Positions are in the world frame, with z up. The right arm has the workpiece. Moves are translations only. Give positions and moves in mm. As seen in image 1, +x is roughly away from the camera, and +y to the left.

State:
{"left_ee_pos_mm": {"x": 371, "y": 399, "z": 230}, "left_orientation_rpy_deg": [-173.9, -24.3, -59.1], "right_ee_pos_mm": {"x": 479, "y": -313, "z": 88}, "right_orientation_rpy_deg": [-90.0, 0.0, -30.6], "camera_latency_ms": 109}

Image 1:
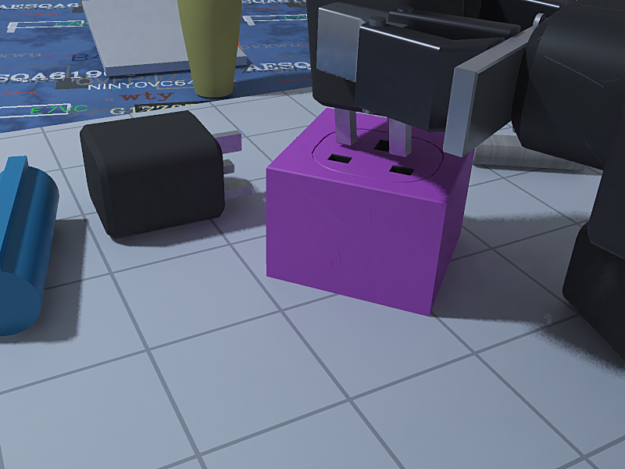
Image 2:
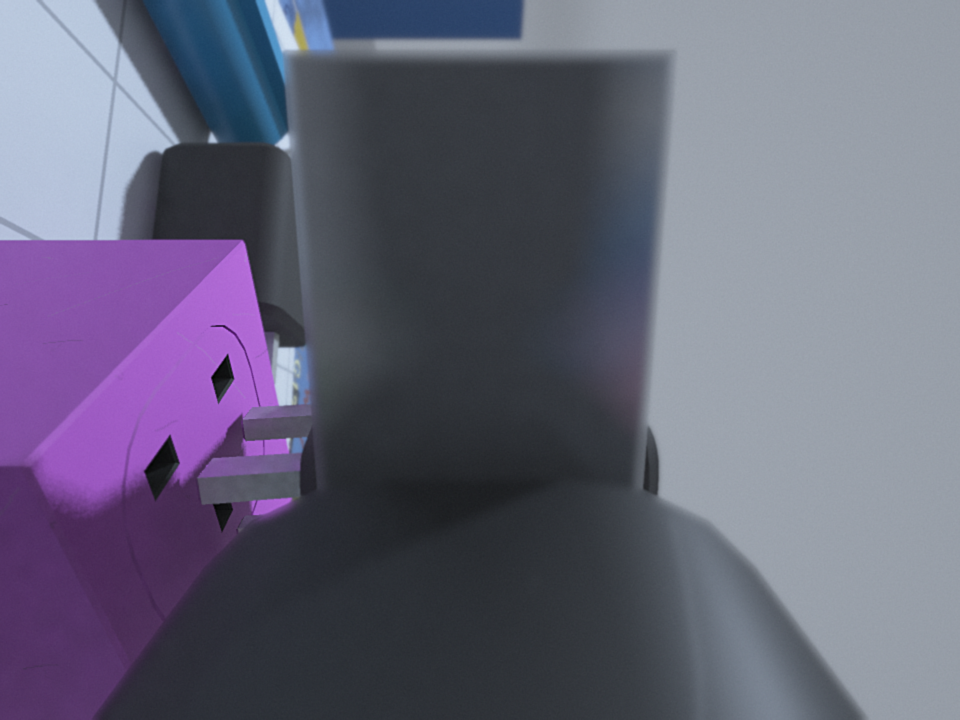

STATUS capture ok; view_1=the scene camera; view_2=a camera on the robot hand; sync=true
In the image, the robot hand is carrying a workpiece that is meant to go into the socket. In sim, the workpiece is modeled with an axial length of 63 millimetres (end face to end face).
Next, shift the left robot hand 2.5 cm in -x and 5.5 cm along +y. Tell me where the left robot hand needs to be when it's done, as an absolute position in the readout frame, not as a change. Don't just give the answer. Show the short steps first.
Now at {"x": 371, "y": 399, "z": 230}
Move by {"x": -25, "y": 55, "z": 0}
x: 371 - 25 = 346
y: 399 + 55 = 454
z: 230 + 0 = 230
Answer: {"x": 346, "y": 454, "z": 230}
